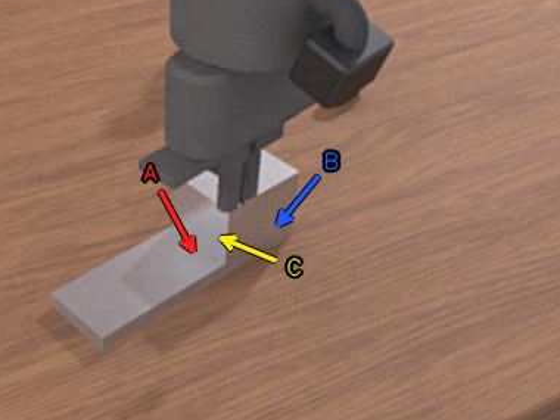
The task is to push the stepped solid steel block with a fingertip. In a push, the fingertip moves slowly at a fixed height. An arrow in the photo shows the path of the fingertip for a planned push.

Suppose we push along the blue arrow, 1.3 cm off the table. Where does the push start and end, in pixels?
From (317, 177) to (279, 223)

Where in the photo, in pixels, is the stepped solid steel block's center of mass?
(212, 223)

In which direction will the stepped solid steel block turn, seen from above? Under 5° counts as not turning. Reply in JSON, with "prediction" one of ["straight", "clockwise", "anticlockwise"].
{"prediction": "clockwise"}
